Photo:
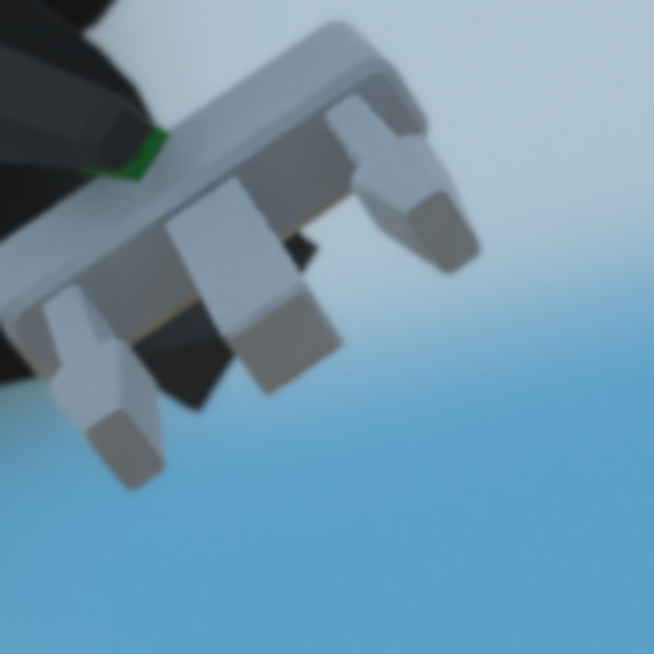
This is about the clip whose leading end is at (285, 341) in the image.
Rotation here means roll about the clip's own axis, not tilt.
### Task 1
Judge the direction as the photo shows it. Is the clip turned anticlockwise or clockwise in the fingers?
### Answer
Clockwise
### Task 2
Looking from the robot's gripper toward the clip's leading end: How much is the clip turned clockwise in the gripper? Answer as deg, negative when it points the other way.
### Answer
-17.7
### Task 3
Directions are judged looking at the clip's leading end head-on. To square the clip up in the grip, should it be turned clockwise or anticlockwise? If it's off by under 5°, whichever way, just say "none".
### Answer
Anticlockwise
